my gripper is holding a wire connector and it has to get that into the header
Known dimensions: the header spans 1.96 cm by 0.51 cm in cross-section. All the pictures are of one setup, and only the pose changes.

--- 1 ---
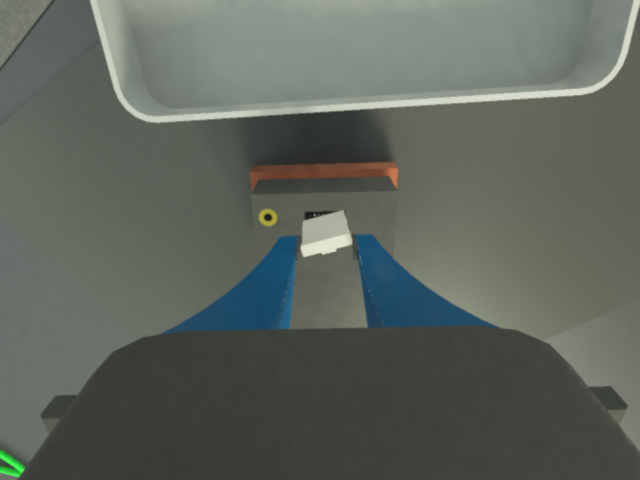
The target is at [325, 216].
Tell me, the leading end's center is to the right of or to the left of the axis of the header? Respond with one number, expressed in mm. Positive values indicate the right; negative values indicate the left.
-0.4

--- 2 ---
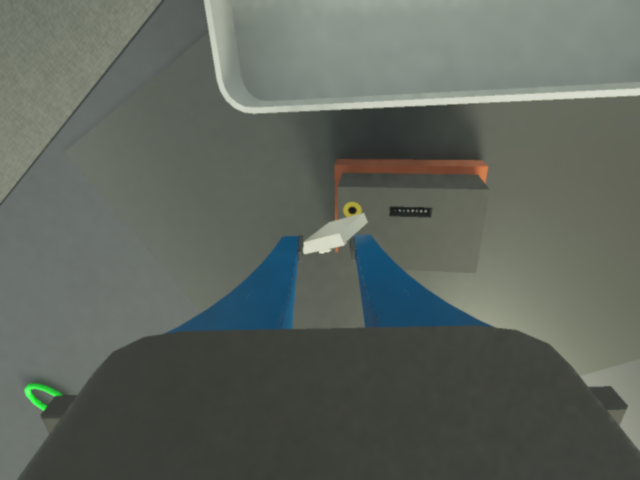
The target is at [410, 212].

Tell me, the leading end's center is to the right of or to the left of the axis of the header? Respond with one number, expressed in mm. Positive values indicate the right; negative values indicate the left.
-28.1

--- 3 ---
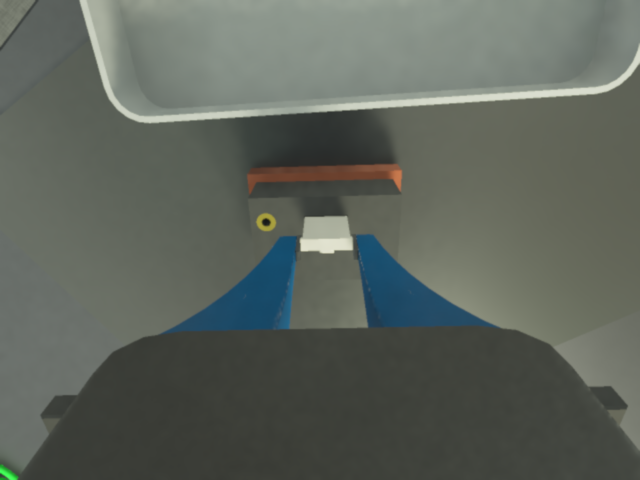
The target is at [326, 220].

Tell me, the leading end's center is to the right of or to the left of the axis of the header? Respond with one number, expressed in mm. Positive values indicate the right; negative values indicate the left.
0.0

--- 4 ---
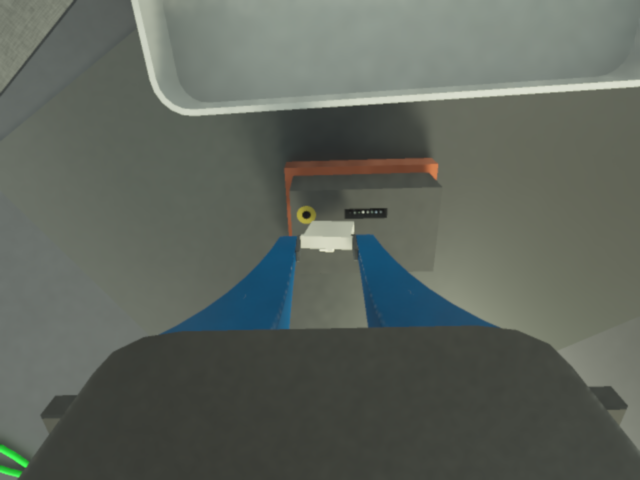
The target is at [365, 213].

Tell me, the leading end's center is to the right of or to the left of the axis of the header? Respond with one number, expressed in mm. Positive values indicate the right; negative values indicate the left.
-15.6

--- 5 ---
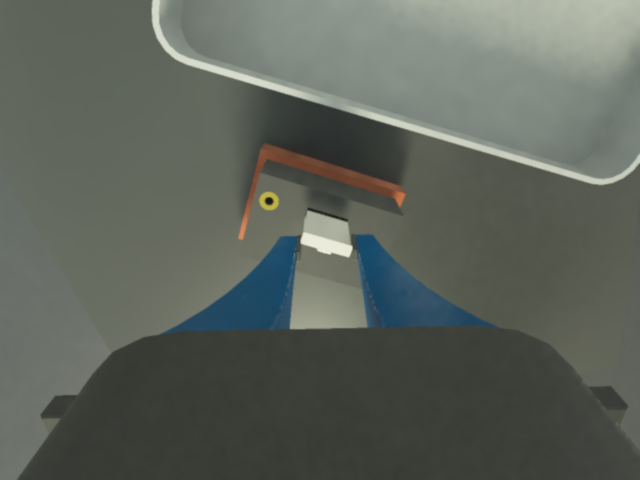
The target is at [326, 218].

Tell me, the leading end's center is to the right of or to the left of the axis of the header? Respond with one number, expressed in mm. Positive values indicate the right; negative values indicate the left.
-0.2

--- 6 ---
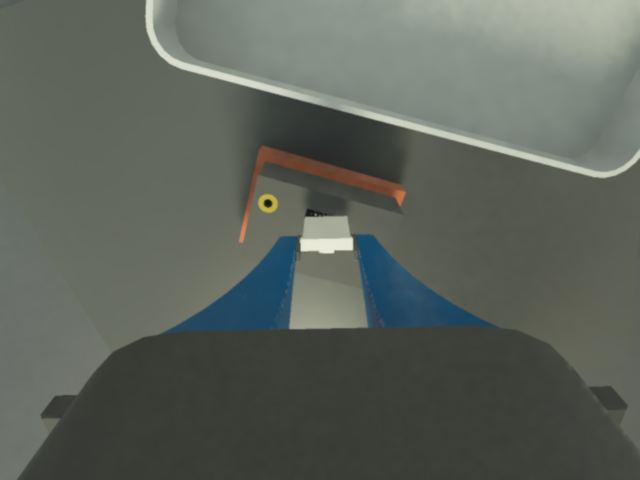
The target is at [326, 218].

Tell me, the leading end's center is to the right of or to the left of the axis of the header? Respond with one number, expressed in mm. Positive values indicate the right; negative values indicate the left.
-0.1

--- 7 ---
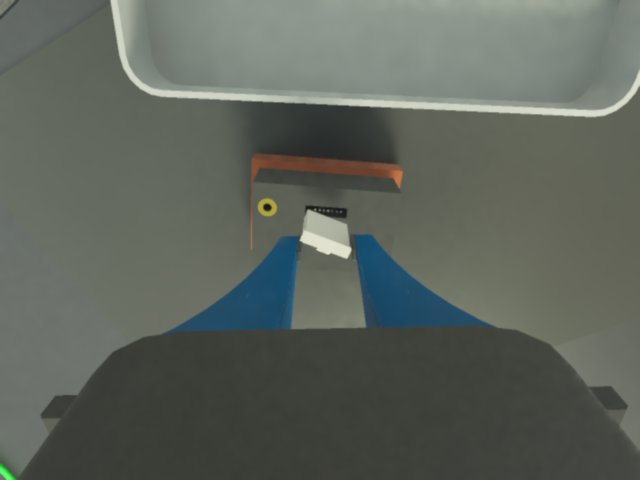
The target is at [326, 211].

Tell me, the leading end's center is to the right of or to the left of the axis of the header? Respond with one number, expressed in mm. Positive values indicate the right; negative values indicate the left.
-0.3
